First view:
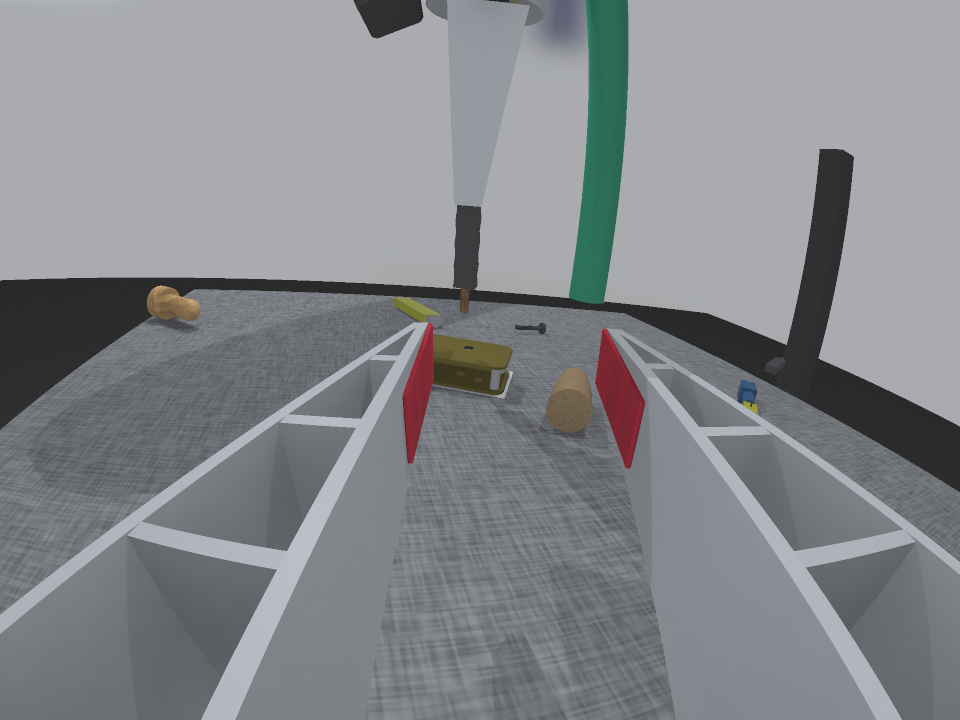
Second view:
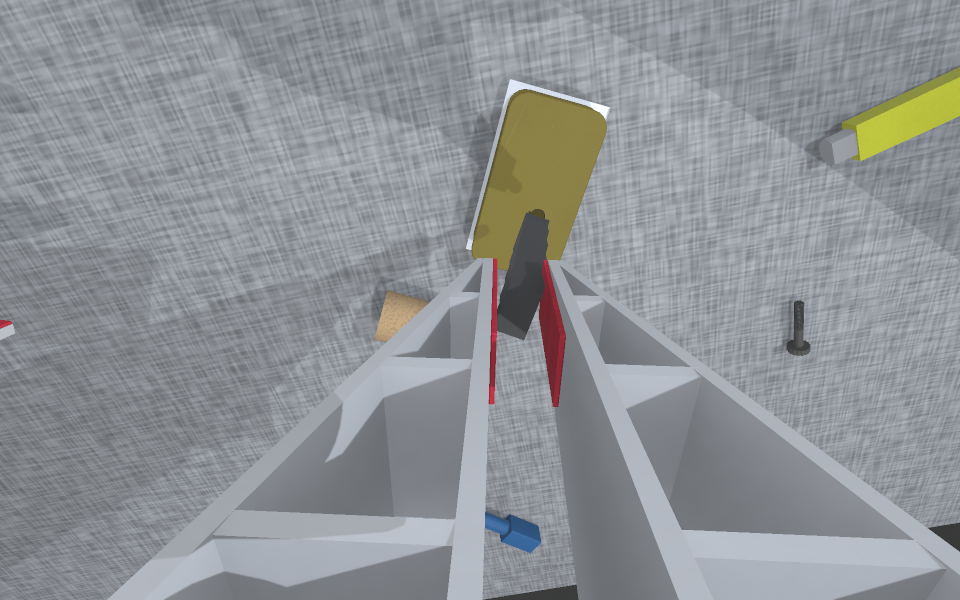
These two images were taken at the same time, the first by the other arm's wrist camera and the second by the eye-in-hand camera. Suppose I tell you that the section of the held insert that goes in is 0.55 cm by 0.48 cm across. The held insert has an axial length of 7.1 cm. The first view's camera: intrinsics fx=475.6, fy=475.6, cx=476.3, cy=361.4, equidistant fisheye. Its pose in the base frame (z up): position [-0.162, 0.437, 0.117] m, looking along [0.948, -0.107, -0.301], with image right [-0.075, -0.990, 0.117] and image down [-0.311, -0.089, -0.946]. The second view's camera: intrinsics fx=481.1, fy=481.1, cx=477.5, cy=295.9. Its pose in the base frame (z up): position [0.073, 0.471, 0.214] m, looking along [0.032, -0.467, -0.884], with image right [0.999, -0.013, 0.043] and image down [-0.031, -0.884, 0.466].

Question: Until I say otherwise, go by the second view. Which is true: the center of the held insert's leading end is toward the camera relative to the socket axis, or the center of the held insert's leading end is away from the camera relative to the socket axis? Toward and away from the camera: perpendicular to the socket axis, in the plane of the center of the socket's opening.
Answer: toward
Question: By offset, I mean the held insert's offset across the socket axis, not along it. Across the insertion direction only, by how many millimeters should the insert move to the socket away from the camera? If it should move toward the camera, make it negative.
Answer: +5.5 mm
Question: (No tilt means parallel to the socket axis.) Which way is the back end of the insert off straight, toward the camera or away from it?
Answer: Toward the camera, by 4°.
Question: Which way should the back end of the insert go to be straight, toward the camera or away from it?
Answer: Away from the camera, by 4°.
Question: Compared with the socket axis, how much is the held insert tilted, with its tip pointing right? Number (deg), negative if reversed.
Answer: 5
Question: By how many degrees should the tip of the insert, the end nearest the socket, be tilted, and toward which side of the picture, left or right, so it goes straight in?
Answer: 5° to the left
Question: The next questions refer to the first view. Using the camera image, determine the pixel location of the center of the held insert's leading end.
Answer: (464, 312)
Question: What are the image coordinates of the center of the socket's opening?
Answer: (468, 347)
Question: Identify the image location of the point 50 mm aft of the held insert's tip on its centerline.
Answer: (468, 223)
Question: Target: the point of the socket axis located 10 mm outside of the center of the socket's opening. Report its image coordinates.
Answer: (470, 331)
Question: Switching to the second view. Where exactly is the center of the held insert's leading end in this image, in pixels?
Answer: (533, 221)
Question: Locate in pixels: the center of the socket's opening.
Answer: (537, 216)
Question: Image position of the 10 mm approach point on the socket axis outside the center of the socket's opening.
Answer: (539, 224)
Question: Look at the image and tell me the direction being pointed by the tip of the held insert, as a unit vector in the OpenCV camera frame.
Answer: [0.15, -0.39, 0.91]
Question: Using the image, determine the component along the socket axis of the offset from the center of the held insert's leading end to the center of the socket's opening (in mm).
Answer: 22.3 mm
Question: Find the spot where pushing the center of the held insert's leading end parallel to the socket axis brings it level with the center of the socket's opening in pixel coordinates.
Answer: (529, 203)
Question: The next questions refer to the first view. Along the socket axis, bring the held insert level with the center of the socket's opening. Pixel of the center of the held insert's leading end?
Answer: (460, 349)
